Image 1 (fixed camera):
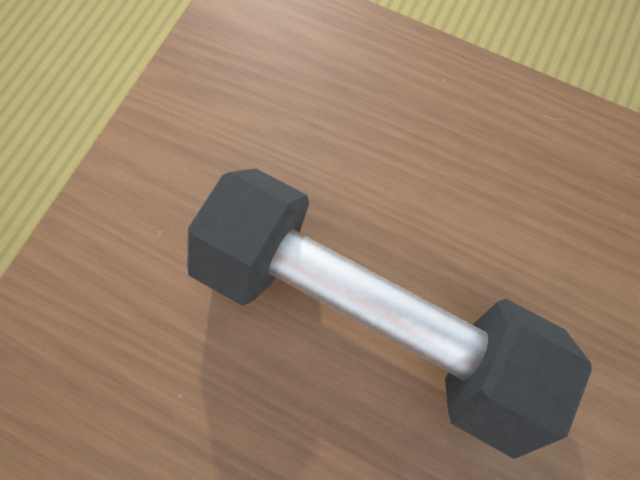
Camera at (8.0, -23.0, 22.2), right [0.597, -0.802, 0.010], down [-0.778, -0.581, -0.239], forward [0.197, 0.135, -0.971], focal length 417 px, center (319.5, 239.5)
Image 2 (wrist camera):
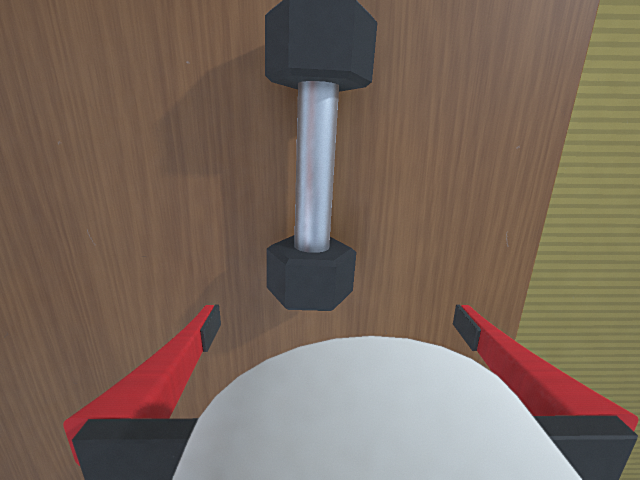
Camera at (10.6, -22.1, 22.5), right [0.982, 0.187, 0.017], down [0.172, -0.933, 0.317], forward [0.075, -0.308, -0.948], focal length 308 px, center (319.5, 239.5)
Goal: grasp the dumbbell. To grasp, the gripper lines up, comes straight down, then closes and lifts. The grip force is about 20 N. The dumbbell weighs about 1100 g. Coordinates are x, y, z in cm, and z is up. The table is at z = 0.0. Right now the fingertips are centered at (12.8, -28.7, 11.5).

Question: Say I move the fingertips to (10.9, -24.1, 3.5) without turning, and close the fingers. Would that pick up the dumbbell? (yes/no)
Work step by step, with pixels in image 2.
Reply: Open fingertips: (233, 172) and (390, 173)
Their height above the table: 3.5 cm
Way in: clear.
The fingers overlap it by 0.4 cm from their tips.
They meet a corner or a slope.
That's too steep for friction to hold.
Answer: no

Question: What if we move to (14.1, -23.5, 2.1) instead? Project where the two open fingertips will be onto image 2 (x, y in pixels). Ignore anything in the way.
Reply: (289, 169) and (436, 170)

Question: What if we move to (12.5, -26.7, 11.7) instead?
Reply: (215, 271) and (464, 272)

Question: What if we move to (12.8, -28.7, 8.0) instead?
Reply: (240, 276) and (424, 277)

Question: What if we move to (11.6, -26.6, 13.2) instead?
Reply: (173, 283) and (459, 283)

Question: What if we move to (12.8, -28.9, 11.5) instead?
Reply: (220, 318) and (452, 317)

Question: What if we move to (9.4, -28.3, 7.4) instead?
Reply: (178, 254) and (361, 255)

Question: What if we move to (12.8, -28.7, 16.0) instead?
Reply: (171, 406) and (524, 403)

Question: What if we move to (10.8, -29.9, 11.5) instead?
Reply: (168, 332) and (398, 331)
